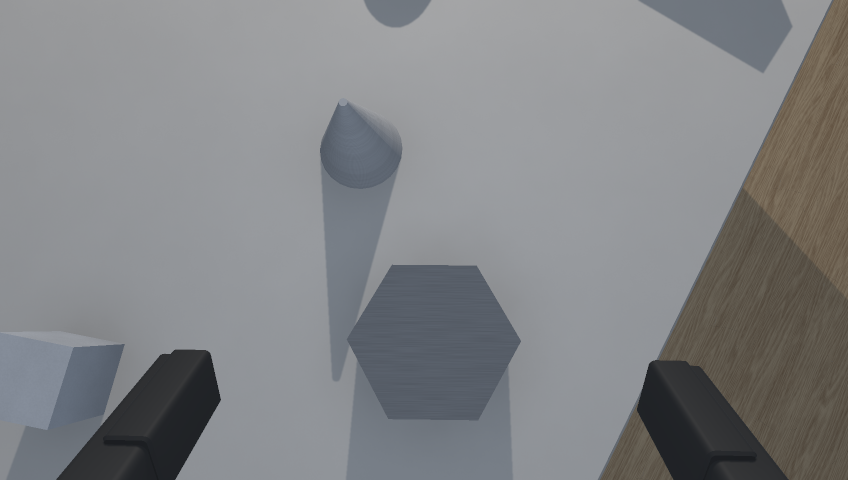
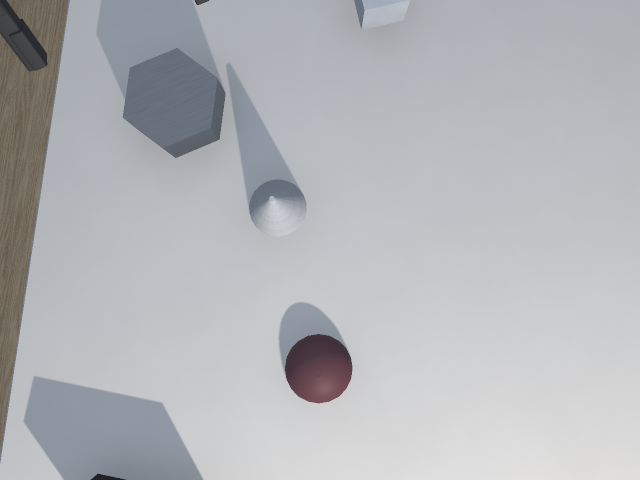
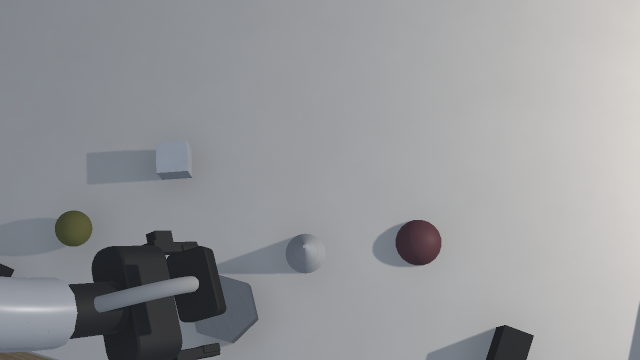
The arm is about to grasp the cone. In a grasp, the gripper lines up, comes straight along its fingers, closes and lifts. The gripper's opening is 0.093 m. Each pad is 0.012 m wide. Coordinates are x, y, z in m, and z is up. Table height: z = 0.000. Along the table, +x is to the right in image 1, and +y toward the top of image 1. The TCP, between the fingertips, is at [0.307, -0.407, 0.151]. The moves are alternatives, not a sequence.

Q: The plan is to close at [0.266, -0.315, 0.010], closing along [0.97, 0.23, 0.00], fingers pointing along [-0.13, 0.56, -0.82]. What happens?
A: It slips out as the fingers close.

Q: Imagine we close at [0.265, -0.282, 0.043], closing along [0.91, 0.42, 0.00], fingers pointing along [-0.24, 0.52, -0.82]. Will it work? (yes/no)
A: no
